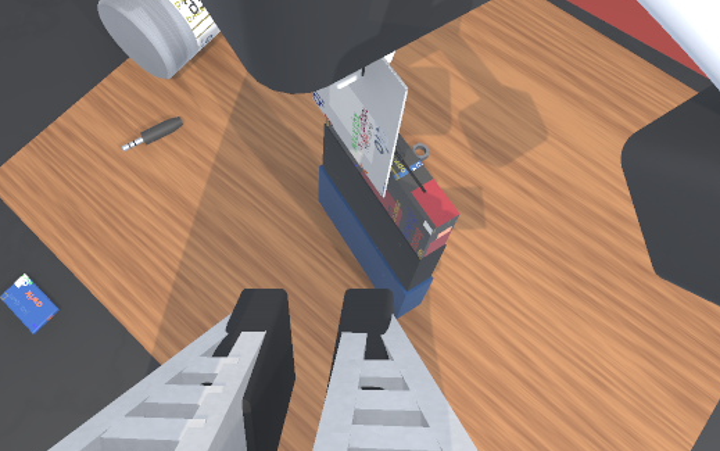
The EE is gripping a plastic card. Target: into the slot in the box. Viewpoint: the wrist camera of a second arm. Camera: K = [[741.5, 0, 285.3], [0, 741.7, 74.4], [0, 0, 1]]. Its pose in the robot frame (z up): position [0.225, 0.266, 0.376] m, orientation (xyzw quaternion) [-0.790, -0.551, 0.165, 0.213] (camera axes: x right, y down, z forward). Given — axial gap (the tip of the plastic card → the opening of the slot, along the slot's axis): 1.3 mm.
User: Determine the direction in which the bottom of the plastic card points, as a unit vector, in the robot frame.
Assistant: [0.01, 0.00, -1.00]

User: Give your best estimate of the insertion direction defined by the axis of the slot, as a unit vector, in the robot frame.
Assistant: [0.00, 0.00, -1.00]

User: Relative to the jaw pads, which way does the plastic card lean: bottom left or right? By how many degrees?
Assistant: 0°

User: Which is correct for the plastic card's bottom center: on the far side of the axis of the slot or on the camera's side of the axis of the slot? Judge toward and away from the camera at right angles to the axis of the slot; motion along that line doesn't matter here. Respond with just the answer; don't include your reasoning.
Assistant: camera's side

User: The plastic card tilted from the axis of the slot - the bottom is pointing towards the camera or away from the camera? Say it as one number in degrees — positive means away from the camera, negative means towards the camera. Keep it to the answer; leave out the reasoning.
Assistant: 0

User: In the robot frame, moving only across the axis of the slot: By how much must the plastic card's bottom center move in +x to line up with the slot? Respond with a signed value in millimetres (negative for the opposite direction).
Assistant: 3
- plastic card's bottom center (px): (346, 145)
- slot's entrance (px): (387, 140)
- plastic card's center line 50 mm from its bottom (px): (352, 83)
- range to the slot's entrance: 31.5 cm
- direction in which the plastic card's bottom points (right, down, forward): [0.03, 0.52, 0.85]
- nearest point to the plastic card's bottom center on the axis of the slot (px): (387, 138)
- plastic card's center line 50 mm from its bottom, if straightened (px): (353, 84)
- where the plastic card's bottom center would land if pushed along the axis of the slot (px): (346, 146)
